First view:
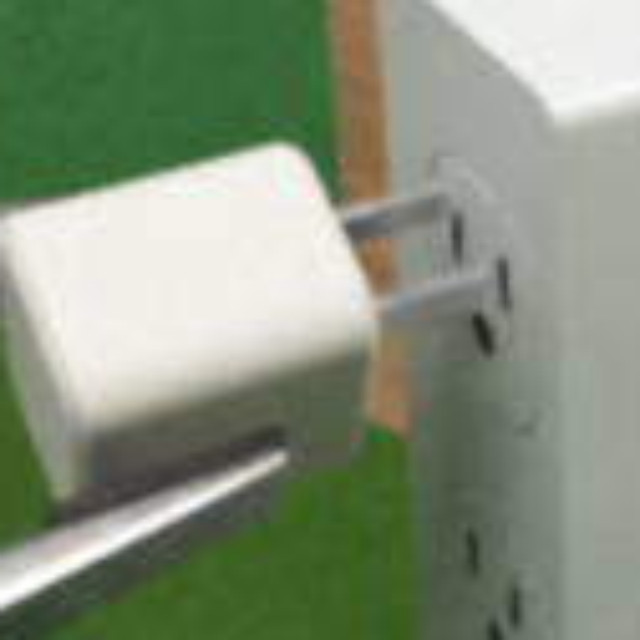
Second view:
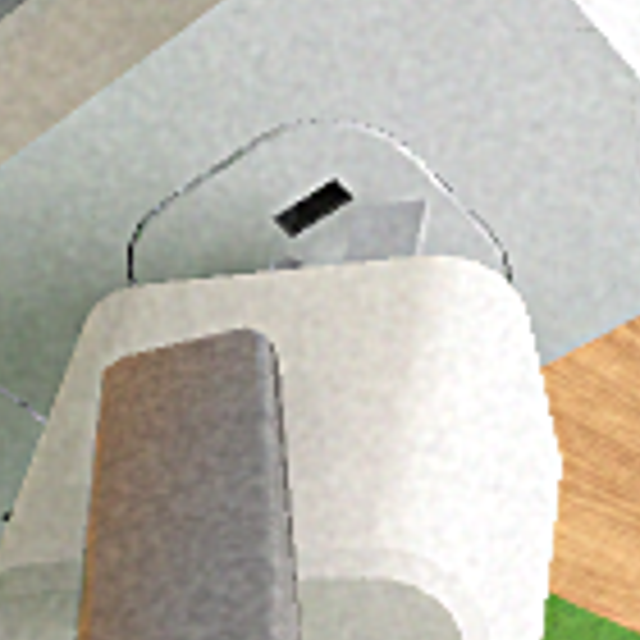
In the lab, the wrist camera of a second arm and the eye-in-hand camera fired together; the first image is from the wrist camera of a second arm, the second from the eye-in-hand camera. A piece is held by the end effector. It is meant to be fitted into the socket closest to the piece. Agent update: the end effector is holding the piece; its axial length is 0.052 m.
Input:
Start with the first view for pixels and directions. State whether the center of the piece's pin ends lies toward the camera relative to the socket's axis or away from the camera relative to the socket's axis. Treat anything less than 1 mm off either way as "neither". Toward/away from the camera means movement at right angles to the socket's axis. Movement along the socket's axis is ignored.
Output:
Toward

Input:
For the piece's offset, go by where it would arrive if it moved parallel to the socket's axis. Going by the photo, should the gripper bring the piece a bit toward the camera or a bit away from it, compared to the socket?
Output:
A bit away from the camera, 2.9 mm.

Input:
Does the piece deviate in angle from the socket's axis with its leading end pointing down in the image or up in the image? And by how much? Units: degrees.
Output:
1 degree up

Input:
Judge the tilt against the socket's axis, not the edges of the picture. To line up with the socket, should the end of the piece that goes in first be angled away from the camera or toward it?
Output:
away

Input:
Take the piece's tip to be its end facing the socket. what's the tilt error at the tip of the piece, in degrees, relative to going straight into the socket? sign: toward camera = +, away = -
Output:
+3°

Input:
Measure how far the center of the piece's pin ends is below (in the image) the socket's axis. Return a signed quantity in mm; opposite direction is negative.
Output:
-4.3

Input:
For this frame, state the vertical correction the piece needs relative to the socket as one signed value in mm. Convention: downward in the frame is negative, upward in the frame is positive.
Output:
-4.3 mm

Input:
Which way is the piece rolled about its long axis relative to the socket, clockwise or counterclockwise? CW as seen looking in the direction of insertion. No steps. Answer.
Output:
Clockwise

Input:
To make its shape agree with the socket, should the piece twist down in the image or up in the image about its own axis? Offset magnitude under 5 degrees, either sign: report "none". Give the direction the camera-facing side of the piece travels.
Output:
Up
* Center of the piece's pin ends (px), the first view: (460, 264)
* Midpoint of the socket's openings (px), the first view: (481, 294)
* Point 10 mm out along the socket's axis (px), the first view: (407, 317)
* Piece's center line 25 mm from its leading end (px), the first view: (264, 324)
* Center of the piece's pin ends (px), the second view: (354, 269)
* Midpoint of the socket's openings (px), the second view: (315, 278)
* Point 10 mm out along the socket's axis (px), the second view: (302, 348)
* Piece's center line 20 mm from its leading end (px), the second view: (317, 416)
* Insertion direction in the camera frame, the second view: [0.19, -0.69, 0.70]
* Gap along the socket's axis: 2.7 mm
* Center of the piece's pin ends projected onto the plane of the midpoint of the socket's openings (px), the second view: (357, 251)
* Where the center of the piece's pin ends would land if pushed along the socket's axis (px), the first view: (479, 258)

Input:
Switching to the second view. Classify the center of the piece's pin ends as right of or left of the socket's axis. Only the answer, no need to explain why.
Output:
Right

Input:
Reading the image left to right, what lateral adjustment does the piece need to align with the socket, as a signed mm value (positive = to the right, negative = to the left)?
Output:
-3.3 mm
